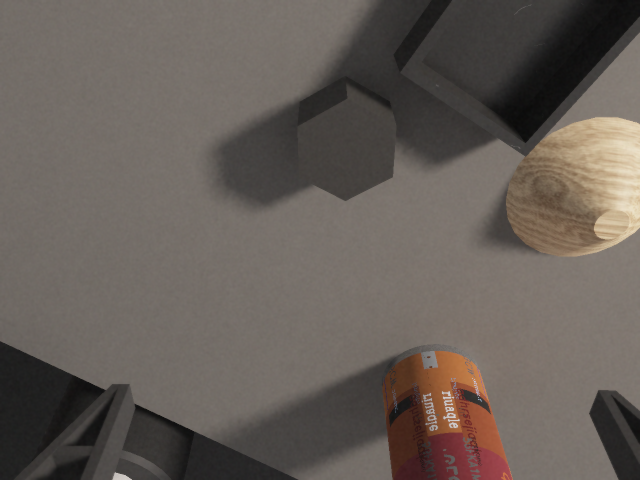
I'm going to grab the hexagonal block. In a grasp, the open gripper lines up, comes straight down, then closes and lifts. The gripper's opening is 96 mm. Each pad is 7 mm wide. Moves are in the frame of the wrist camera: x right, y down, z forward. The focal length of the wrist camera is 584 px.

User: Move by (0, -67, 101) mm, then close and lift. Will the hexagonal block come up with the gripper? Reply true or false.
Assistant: true
